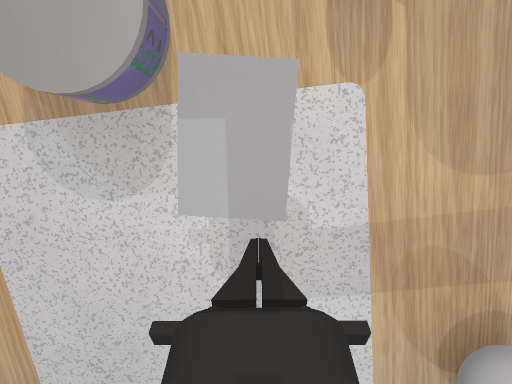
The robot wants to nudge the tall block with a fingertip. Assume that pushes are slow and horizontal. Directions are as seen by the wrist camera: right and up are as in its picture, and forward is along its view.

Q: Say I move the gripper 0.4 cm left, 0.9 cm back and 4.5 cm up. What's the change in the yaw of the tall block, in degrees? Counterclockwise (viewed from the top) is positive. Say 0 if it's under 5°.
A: 0

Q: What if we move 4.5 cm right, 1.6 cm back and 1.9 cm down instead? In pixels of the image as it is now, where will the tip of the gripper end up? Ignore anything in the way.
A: (345, 287)
